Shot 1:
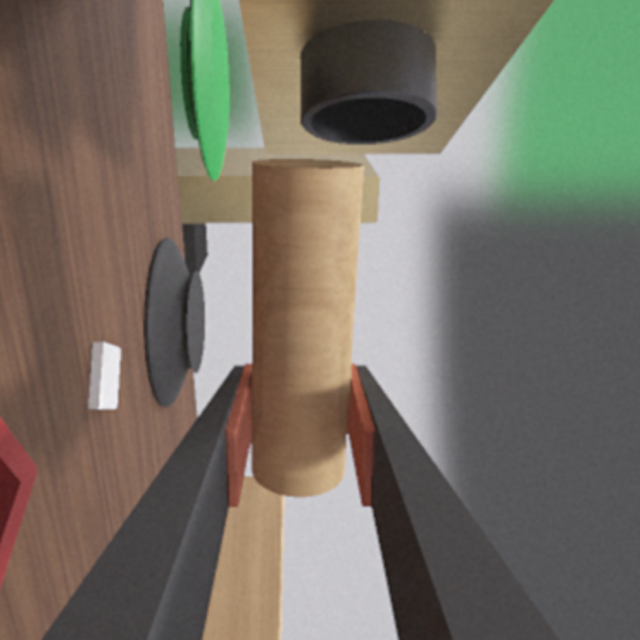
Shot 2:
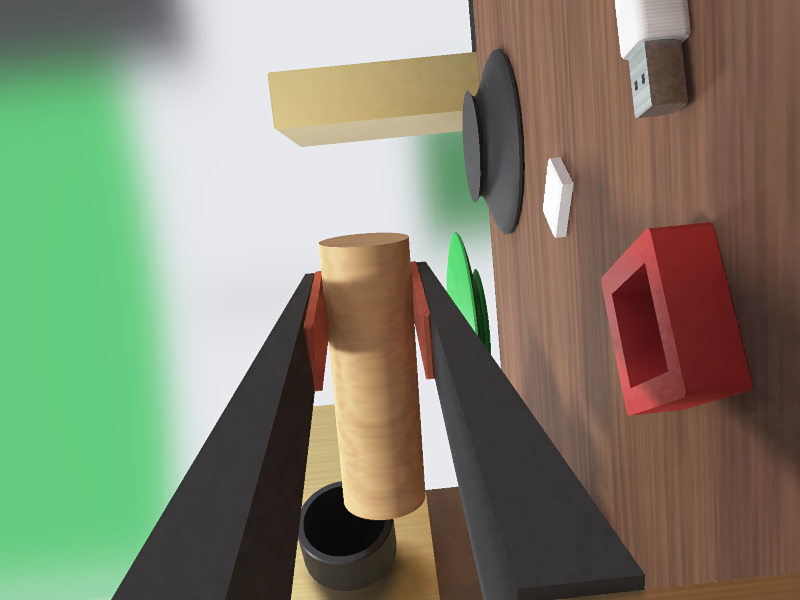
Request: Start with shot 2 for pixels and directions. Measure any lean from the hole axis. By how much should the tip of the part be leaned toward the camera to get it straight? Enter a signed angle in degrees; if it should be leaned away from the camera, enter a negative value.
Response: -22.4°
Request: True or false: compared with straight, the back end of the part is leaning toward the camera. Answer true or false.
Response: false
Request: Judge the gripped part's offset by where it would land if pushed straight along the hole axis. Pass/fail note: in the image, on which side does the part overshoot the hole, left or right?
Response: Right
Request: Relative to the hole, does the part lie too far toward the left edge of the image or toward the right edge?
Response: It lies too far toward the right edge.
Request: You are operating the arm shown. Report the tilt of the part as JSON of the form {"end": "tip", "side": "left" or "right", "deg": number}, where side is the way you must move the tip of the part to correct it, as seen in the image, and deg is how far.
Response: {"end": "tip", "side": "right", "deg": 3.9}
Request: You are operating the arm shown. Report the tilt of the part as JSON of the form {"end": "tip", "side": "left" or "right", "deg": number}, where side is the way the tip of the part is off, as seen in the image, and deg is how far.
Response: {"end": "tip", "side": "left", "deg": 3.9}
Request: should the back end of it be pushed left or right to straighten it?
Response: left
